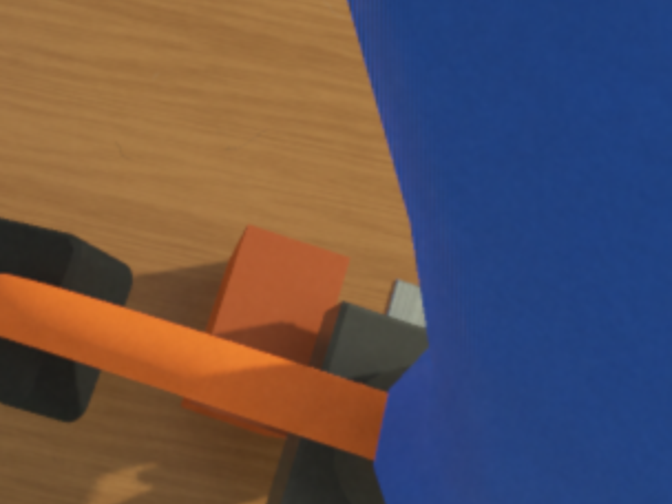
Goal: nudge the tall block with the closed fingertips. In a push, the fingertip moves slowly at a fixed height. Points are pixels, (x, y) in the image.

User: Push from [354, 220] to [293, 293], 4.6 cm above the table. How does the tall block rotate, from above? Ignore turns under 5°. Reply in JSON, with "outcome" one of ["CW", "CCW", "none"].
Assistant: {"outcome": "none"}
